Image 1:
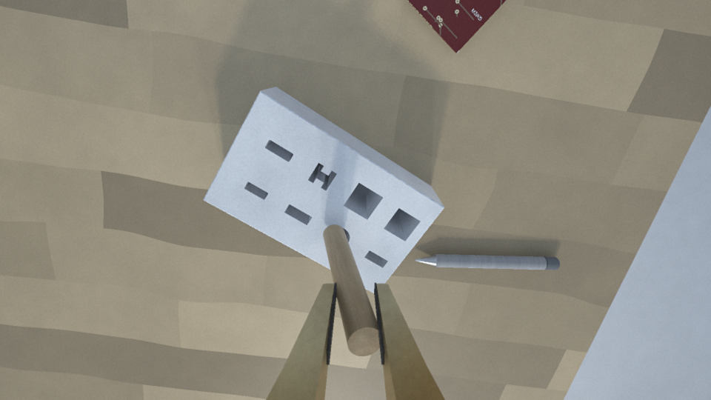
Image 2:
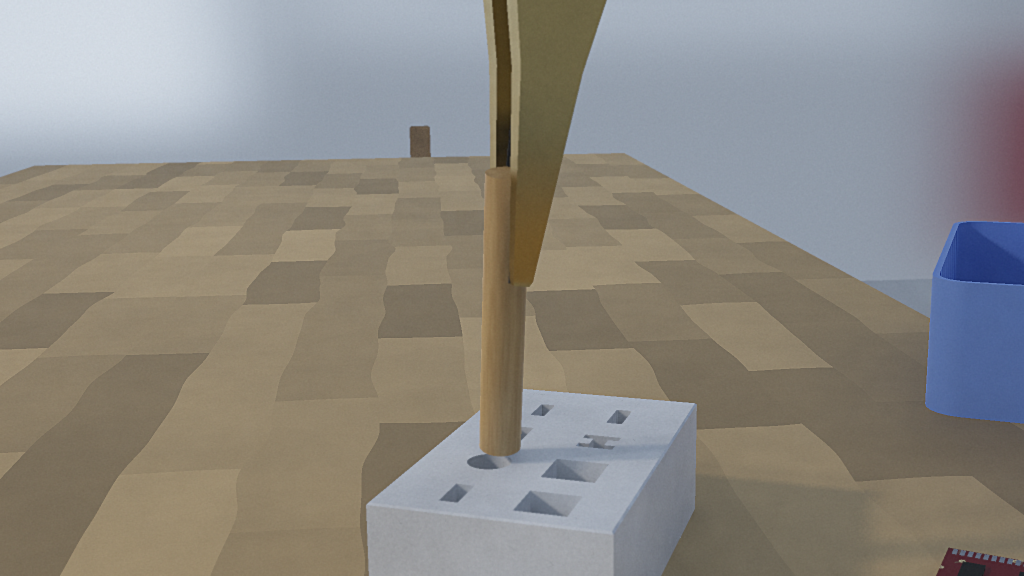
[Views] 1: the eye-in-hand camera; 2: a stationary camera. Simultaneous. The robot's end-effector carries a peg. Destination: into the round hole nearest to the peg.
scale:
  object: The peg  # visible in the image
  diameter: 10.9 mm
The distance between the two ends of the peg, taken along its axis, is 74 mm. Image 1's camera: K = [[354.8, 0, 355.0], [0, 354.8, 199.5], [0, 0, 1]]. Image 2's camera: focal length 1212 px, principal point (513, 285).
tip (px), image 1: (333, 234)
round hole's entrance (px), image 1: (338, 237)
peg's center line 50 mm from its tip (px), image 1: (351, 294)
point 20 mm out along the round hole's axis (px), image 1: (336, 257)
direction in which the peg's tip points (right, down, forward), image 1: [-0.18, -0.35, 0.92]
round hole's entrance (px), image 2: (489, 461)
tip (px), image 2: (500, 446)
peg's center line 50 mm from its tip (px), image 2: (505, 267)
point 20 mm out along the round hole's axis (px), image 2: (488, 387)
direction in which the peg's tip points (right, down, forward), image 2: [-0.03, 0.93, 0.37]
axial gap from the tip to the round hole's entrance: 3.3 mm
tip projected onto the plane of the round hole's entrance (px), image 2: (500, 457)
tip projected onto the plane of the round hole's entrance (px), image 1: (334, 231)
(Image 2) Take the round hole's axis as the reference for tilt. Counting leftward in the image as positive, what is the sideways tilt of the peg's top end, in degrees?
-2°
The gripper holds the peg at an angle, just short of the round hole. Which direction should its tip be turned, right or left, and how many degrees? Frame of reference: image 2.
Right, 2 degrees
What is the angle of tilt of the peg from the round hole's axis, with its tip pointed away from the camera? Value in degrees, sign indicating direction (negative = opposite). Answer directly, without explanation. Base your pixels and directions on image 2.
10
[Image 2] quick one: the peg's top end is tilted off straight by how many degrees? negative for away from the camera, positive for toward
+10°
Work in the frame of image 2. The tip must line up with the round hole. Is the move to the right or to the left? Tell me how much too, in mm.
left, 2.8 mm
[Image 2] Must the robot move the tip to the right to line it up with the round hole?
no
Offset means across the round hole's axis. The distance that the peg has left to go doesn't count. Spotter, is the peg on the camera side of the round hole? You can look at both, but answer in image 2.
No
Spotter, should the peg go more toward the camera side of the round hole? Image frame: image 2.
Yes
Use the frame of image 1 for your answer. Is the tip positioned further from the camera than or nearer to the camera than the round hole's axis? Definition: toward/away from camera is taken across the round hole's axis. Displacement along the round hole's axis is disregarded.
nearer
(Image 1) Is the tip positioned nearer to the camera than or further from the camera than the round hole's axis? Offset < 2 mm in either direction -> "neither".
nearer
